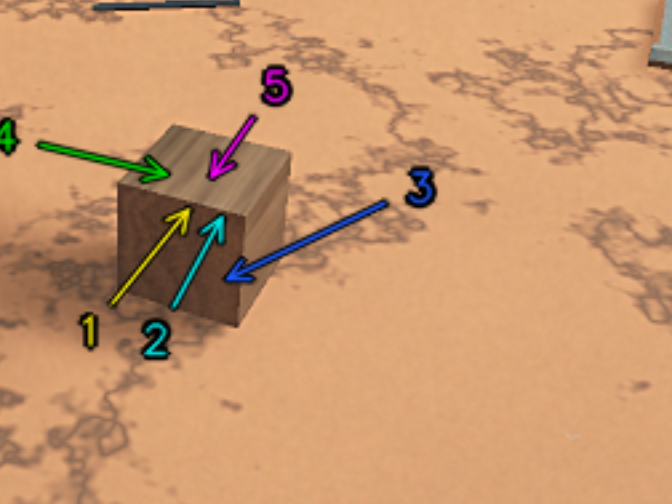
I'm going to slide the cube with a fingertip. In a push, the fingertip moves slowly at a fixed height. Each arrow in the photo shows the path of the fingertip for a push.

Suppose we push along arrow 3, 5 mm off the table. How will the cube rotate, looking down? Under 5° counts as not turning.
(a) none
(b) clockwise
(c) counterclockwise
b
